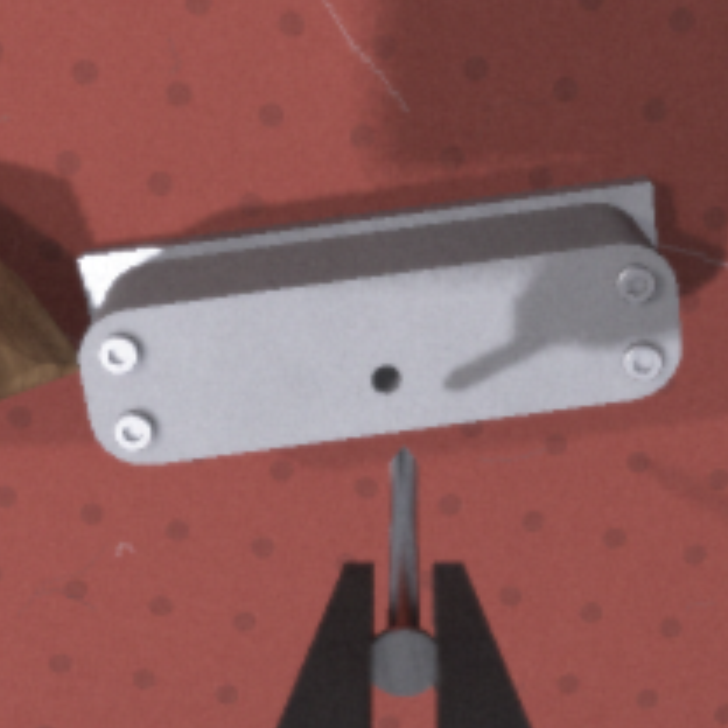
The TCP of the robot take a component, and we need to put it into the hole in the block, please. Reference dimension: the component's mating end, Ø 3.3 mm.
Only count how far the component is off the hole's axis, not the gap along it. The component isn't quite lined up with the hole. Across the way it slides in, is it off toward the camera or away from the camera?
away

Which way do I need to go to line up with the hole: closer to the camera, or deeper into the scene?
Closer to the camera.

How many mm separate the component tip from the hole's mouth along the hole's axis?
12 mm

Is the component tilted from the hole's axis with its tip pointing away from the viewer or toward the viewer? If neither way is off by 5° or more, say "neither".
neither

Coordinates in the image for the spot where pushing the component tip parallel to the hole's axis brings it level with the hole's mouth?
(399, 410)

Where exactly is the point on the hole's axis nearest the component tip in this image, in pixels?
(391, 416)

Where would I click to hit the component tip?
(404, 447)

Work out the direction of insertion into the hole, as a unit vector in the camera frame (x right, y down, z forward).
[-0.05, -0.28, 0.96]

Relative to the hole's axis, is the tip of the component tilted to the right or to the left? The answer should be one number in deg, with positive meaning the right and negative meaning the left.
3

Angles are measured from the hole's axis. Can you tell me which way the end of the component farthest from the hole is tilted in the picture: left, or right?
Left

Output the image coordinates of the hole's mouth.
(387, 380)

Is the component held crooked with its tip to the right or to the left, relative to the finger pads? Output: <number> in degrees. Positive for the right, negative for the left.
0

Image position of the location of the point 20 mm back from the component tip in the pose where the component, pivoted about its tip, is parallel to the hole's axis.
(413, 521)

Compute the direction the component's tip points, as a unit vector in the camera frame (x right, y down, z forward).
[0.00, -0.31, 0.95]

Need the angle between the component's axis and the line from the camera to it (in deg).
25
